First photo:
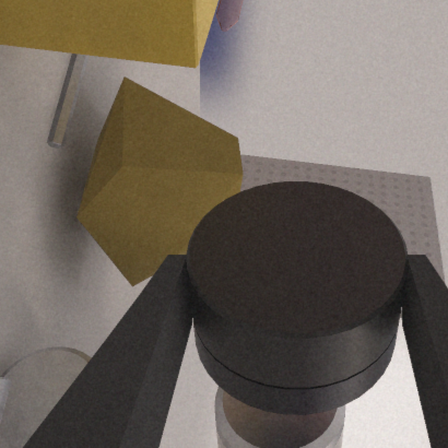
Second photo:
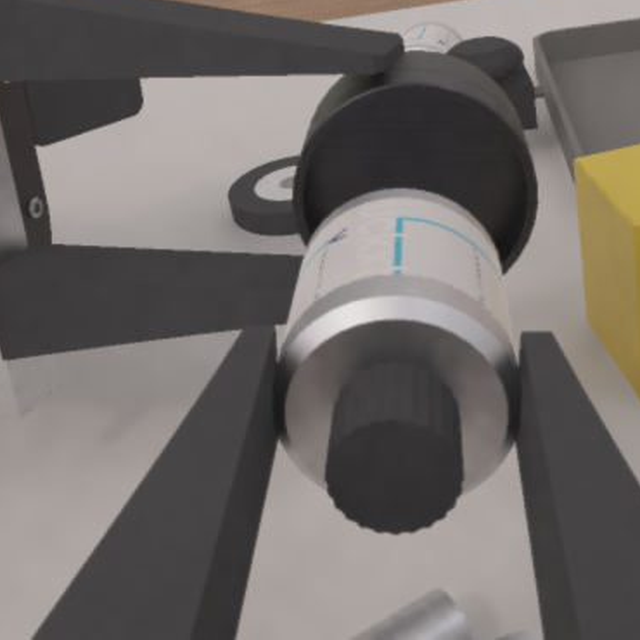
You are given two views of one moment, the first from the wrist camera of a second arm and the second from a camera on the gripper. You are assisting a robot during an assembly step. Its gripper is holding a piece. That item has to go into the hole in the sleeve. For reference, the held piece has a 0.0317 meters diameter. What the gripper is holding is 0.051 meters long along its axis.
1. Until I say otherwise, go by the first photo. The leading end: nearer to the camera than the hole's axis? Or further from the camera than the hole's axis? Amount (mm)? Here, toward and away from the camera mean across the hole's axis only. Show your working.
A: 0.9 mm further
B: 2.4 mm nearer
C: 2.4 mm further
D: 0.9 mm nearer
The first photo: leading end at [280, 396], hole at [295, 325]
The second photo: leading end at [401, 275], hole at [415, 202]
Let g be the gap along the axis, d the offset away from the first photo's camera, and s the offset to the right in the first photo
s ≈ -3.2 mm
In the first photo it looks 16.4 mm out along the axis: 0.64 g - 0.77 d - 0.01 s = 16.4
In the second photo it looks -2.1 mm across the axis (right is positive): 1.0 d - 0.08 s = -2.1
Solving: g = 22.7 mm, d = -2.4 mm
Answer: B

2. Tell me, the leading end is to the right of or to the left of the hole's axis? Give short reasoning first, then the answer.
Leading end at [280, 396], hole at [295, 325]
Gap along the axis ≈ 22.8 mm
Pushed straight in, it lands at [280, 334]
Its miss has a component of 14.7 px to the left
Scale that way ≈ 4.53 px/mm
Offset = 14.7 / 4.53 = 3.2 mm
Answer: Left
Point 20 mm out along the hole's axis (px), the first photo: [294, 380]
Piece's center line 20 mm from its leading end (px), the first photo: [280, 442]
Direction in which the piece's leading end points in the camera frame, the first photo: [0.03, -0.81, -0.58]
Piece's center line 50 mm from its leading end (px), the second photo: [394, 472]
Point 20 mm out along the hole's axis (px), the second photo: [414, 249]
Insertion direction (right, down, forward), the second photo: [0.02, -0.36, 0.93]
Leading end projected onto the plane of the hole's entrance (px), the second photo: [403, 219]

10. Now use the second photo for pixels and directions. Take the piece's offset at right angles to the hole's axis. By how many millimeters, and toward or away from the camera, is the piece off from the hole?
3.5 mm away from the camera.

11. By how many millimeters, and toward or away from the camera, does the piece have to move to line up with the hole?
3.5 mm toward the camera.
